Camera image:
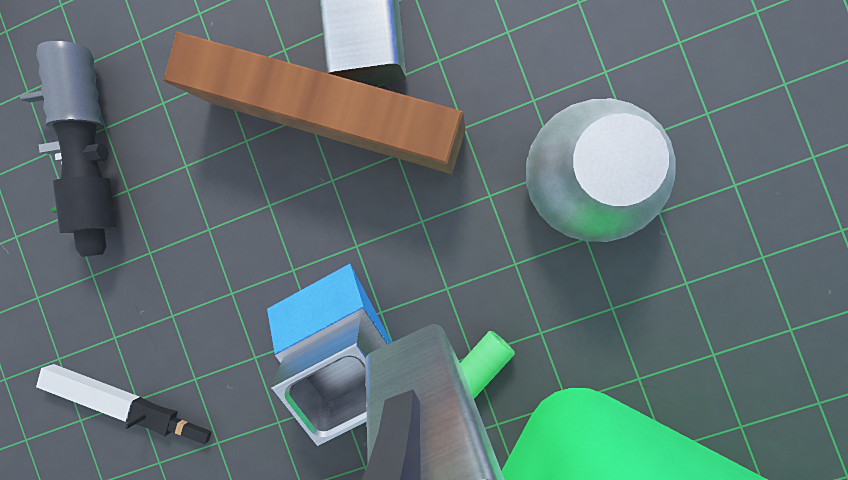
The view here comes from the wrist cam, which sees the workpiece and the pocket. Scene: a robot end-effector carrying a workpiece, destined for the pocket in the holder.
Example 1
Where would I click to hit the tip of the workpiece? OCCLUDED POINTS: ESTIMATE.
[414, 365]
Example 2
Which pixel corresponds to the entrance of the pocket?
[336, 397]
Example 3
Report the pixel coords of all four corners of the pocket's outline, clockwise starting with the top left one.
[283, 391], [353, 355], [387, 403], [319, 437]
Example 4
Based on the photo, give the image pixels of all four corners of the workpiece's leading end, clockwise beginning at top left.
[361, 356], [439, 320], [465, 373], [390, 408]
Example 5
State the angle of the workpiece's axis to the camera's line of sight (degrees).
31°
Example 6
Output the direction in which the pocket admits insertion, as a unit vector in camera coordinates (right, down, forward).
[-0.05, -0.32, 0.95]
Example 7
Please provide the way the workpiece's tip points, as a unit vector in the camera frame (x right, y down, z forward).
[-0.13, -0.28, 0.95]
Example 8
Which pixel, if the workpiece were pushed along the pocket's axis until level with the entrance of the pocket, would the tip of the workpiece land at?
[413, 347]
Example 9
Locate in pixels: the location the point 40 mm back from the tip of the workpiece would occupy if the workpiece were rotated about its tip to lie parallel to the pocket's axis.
[421, 476]
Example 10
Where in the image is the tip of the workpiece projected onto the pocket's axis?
[332, 418]
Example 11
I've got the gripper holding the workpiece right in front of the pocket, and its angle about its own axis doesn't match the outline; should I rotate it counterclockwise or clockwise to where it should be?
Rotate it 5° counterclockwise.
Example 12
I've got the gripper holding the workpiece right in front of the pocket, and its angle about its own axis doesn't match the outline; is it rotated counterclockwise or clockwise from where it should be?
It's rotated 5° clockwise from where it should be.
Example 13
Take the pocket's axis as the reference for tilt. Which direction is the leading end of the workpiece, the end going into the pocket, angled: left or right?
left
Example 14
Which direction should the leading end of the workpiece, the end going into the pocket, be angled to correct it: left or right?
right
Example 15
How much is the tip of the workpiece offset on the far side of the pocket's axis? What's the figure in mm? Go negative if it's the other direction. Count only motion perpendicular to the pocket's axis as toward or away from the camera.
-18.9
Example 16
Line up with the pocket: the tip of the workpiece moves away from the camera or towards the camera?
away
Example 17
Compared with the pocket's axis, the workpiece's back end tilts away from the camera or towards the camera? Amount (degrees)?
towards, 3°
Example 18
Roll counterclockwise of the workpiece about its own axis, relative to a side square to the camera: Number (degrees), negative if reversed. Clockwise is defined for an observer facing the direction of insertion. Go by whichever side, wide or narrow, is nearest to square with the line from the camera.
14
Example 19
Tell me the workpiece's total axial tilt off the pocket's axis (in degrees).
5°
